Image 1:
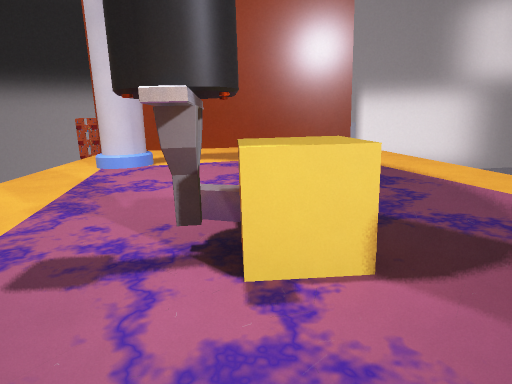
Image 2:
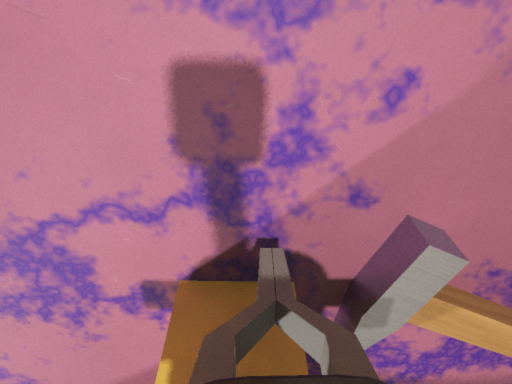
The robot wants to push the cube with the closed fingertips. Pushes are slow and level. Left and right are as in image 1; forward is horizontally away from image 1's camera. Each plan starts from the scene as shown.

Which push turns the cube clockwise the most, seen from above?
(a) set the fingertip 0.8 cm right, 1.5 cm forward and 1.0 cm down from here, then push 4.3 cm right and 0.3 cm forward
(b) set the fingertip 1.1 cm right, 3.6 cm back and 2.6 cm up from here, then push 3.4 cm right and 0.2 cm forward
(a)

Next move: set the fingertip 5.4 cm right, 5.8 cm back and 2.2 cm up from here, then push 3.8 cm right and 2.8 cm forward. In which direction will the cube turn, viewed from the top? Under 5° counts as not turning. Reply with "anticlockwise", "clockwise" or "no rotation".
anticlockwise

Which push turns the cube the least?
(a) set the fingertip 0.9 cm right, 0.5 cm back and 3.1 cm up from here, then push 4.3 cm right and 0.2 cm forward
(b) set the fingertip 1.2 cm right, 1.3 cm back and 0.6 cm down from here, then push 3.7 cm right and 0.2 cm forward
(b)

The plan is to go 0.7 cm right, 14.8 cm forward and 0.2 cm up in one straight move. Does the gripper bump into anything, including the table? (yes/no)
yes

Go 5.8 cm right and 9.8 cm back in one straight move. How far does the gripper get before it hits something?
About 4.7 cm
